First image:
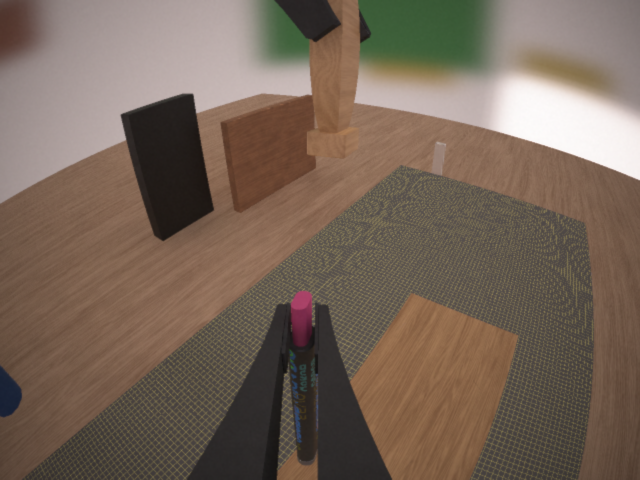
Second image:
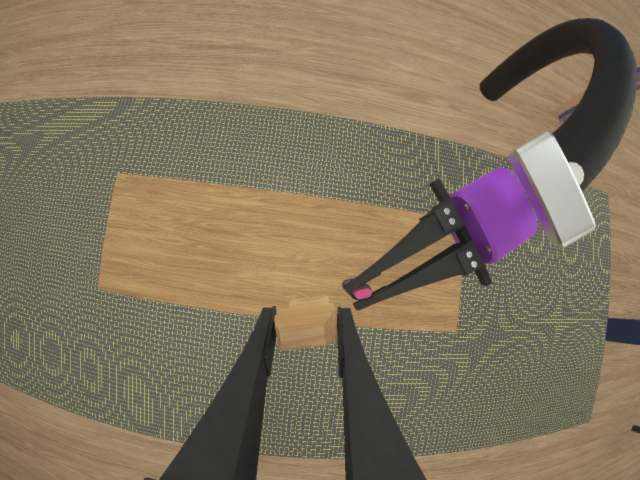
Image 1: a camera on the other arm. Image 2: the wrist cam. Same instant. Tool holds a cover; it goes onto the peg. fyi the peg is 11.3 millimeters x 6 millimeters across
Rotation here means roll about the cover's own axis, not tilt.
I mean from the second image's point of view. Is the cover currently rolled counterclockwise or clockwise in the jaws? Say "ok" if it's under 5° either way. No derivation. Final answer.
Counterclockwise
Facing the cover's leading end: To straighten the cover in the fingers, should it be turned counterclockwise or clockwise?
Counterclockwise
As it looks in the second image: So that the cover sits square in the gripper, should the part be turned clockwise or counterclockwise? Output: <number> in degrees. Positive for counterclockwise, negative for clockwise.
-8
